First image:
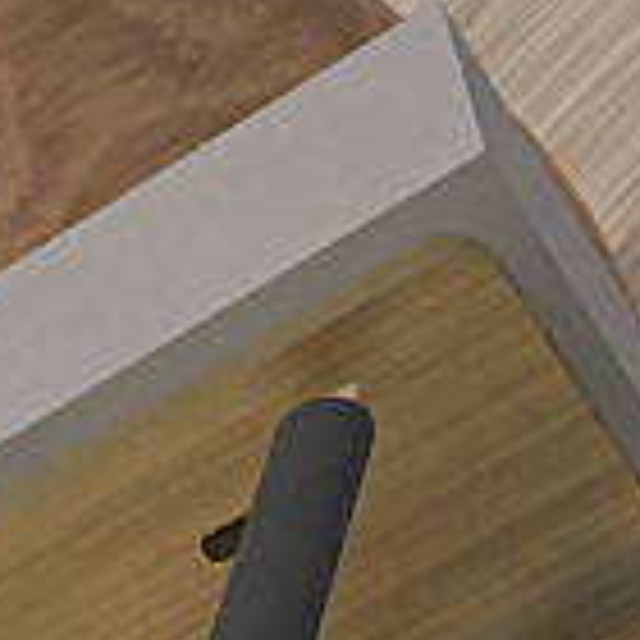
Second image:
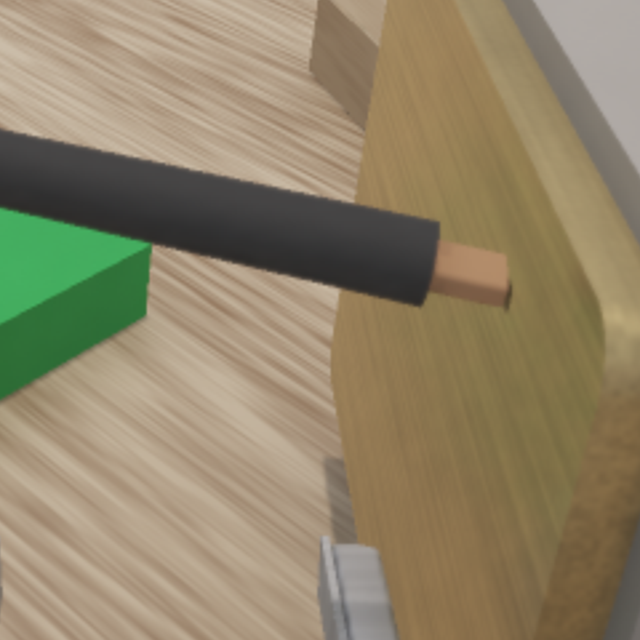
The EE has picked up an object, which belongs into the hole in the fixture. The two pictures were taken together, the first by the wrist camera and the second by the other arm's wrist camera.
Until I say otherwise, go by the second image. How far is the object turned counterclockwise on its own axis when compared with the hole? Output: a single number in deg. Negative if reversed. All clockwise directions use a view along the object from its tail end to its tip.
-3
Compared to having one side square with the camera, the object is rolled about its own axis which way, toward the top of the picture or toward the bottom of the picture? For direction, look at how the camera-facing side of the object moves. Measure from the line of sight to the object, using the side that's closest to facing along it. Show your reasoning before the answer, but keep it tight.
Across its tip, its midline runs from (500, 291) to (507, 270)
Square to the camera, that would run from (500, 293) to (507, 268)
So it's rolled about 28° toward the bottom of the picture
Final answer: down
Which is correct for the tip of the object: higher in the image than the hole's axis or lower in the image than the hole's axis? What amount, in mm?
higher, 0.3 mm
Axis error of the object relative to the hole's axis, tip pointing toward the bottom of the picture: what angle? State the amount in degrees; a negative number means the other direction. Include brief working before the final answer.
Tip at (504, 281)
30 mm back along its center line: (70, 183)
If it were straight, that would be at (58, 248)
The difference has a component of 66.0 px toward the top of the picture
At about 14.98 px/mm, that's 66.0 / 14.98 = 4.4 mm
Its tail end leans asin(4.4 / 30) = 8° that way, so its tip points toward the bottom of the picture
Final answer: 8
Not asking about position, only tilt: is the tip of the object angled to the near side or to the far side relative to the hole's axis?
near side
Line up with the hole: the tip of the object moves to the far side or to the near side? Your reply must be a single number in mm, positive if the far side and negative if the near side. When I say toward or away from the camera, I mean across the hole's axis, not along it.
13.2
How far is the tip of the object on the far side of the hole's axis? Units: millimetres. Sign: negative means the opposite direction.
-13.2
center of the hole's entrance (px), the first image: (239, 534)
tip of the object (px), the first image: (334, 404)
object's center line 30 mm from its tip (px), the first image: (266, 625)
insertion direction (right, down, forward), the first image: [0.00, -0.44, 0.90]
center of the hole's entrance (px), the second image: (502, 285)
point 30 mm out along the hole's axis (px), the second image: (106, 256)
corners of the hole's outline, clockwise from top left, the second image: (499, 253), (513, 289), (506, 318), (492, 281)
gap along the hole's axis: 3.3 mm
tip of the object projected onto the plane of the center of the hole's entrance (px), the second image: (552, 284)
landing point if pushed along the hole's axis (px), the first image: (331, 384)
